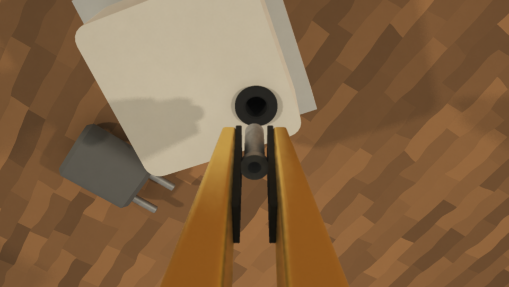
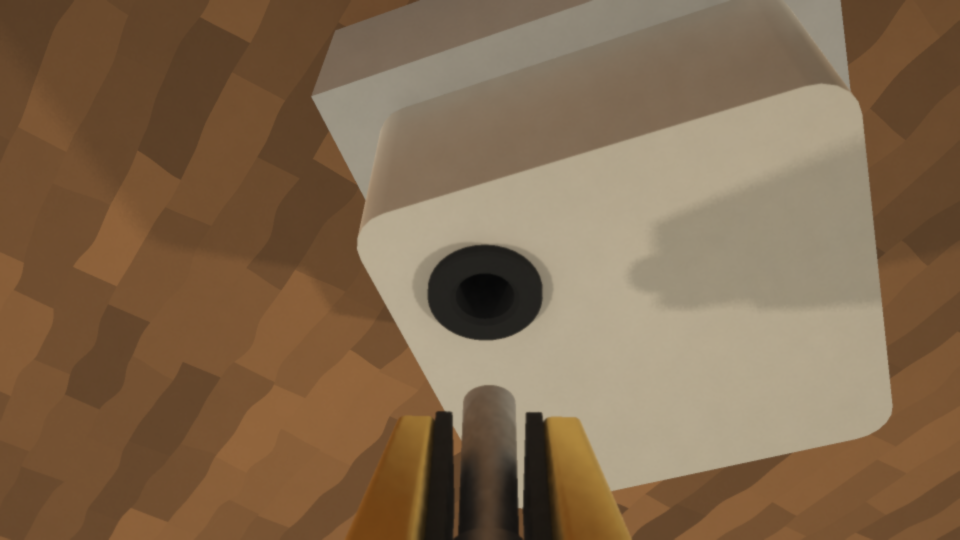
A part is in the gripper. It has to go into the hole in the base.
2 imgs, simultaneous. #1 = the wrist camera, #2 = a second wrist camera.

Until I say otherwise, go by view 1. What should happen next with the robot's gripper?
Shift the part 0.07 cm right. Then slide it straight in.
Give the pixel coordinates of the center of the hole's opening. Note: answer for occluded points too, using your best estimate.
(256, 107)
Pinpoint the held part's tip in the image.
(254, 131)
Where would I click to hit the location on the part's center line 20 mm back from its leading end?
(254, 162)
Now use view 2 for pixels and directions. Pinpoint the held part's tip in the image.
(489, 403)
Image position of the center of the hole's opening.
(485, 299)
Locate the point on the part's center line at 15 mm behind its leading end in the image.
(488, 504)
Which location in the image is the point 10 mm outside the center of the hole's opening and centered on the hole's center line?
(484, 348)
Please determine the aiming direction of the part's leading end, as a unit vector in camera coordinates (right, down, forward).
[0.01, -0.61, 0.79]
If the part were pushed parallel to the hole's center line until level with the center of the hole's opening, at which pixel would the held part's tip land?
(489, 299)
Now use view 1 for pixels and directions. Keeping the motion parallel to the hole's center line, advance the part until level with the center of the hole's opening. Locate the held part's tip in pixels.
(254, 107)
